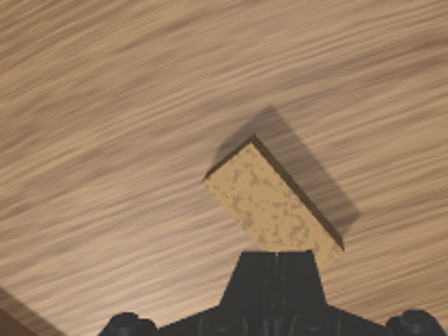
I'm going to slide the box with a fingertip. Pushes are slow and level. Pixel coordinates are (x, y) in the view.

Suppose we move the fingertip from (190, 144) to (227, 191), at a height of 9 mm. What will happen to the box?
It slides, and turns counterclockwise by about 10° (seen from above).
